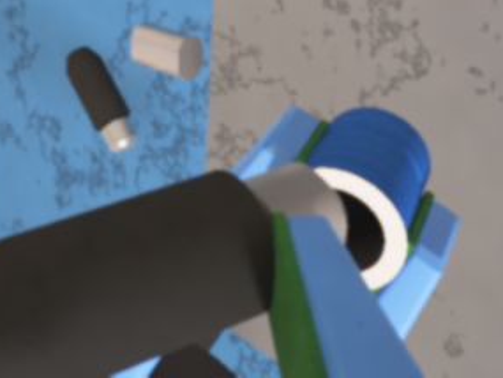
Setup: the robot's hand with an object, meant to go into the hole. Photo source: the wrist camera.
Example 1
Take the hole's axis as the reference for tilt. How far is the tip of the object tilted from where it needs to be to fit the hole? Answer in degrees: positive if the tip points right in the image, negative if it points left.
+31.6°
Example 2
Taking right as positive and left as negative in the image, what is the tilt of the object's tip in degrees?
31.6°
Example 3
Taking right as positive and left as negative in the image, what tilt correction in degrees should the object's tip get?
-31.6°
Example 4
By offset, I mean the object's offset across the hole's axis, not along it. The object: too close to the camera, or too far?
Too close
